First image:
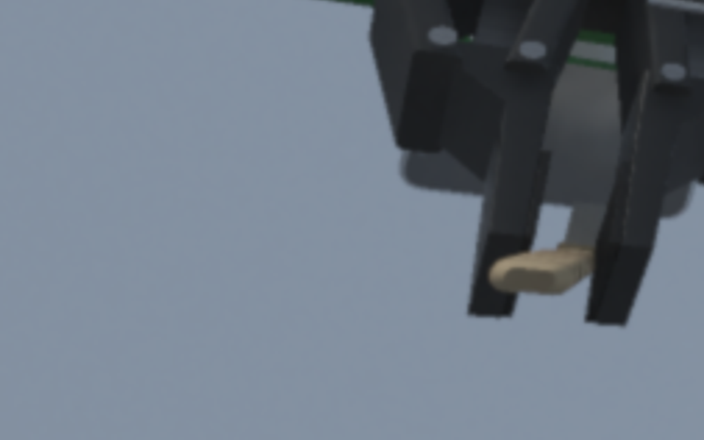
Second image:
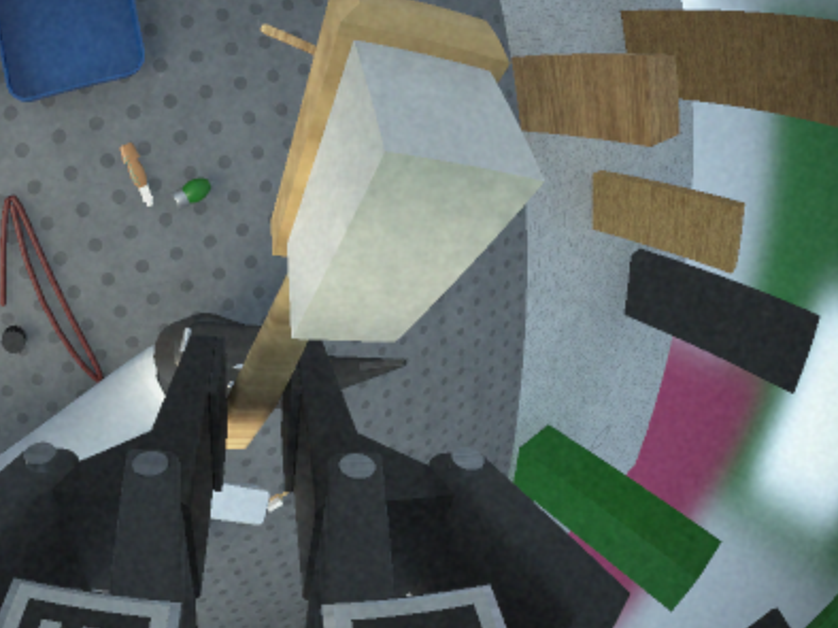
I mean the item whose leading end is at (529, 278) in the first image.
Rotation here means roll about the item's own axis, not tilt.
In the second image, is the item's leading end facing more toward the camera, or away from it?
away

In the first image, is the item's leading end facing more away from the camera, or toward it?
toward
